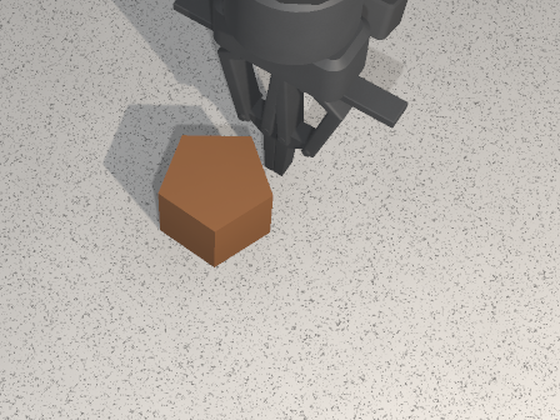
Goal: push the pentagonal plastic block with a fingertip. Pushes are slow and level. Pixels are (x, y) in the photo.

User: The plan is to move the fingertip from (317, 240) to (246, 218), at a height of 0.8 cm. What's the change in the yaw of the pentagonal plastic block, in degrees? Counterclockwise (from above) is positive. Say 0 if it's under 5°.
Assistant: 0
